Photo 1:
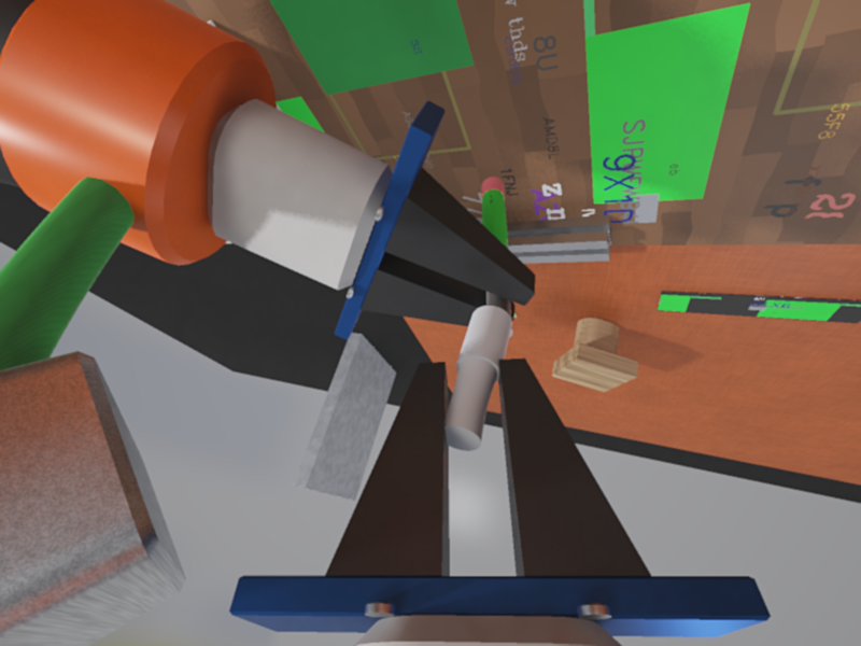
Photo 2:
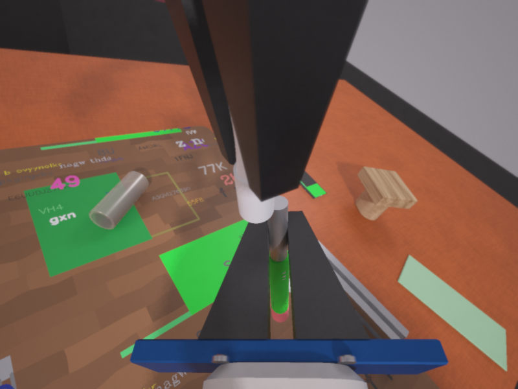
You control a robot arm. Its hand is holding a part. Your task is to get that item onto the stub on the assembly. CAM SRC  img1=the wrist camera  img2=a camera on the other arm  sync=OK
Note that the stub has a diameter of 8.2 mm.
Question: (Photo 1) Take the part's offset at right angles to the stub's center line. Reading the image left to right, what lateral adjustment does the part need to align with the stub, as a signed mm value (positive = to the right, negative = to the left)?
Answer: +2.3 mm
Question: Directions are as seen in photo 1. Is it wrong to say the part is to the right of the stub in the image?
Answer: Yes
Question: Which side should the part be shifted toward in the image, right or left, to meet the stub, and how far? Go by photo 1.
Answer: Right, 2.3 mm
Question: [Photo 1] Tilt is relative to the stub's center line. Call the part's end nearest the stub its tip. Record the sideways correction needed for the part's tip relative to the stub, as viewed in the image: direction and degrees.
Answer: Left, 12°
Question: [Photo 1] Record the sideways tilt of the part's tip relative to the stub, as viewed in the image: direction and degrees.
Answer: Right, 12°
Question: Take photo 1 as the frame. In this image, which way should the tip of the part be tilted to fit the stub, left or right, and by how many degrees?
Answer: Left, 12 degrees
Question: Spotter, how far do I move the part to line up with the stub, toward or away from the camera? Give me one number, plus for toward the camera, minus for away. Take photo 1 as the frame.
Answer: -10.0 mm
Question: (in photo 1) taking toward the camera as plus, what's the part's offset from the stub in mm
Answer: +10.0 mm
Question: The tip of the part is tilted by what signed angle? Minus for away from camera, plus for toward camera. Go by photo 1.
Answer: -3°
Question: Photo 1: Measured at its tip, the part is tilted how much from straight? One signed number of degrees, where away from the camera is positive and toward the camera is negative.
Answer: +3°
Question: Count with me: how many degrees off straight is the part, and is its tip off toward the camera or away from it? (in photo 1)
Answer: 3 degrees, away from the camera.
